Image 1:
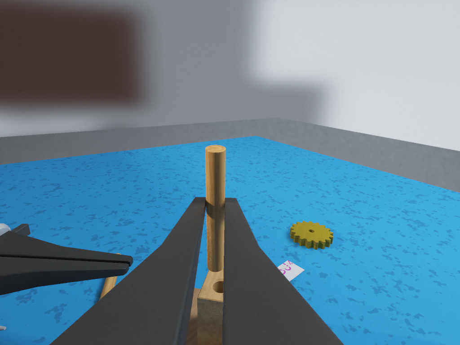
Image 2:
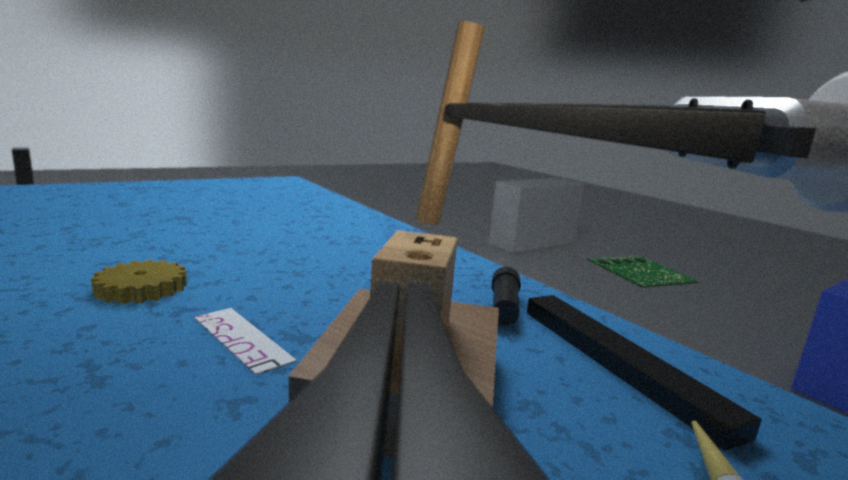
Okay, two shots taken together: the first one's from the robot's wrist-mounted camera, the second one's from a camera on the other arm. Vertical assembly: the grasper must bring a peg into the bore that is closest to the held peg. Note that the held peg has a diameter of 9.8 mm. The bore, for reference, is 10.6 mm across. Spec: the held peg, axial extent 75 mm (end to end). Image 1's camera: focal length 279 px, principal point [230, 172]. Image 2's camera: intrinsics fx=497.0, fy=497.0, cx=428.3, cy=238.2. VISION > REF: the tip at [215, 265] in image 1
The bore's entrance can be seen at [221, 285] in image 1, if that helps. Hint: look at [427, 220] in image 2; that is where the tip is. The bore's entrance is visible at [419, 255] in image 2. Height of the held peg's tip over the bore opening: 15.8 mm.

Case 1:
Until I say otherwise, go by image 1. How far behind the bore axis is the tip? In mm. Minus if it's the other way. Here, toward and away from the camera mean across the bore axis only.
-2
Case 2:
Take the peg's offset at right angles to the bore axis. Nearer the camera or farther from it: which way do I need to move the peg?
Farther from it.
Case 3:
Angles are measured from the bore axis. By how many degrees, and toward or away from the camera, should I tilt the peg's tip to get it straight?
7.7 degrees, toward the camera.
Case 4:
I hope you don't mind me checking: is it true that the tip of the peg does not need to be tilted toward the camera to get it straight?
No
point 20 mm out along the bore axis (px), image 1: [221, 258]
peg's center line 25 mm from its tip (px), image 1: [215, 232]
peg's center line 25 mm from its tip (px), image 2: [441, 159]
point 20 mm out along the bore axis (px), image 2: [423, 208]
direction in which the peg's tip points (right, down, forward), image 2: [-0.21, 0.94, 0.27]
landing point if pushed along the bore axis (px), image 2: [424, 258]
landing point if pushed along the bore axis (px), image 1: [215, 287]
